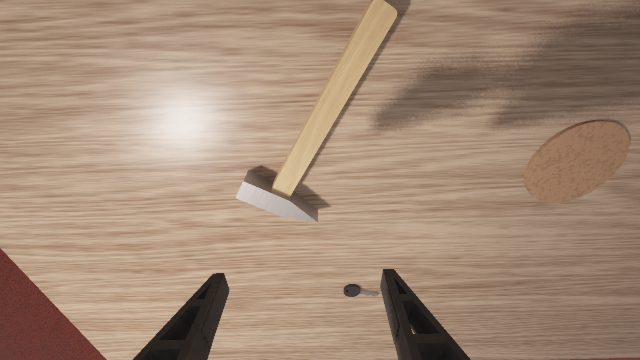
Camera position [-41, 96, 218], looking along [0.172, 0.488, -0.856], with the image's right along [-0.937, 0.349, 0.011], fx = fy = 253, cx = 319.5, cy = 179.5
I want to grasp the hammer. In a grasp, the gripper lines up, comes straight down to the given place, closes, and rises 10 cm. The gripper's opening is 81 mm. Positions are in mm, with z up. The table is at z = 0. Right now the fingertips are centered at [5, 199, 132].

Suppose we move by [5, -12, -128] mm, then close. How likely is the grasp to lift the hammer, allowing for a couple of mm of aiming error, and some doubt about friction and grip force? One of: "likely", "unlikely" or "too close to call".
likely
